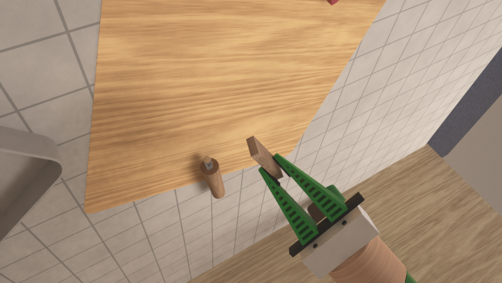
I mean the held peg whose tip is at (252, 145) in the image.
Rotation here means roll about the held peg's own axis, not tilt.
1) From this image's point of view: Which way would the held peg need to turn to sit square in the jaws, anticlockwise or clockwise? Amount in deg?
16 deg anticlockwise

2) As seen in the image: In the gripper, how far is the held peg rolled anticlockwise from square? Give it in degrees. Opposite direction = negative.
-16

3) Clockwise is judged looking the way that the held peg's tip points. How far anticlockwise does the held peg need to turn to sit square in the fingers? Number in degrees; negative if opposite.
-16
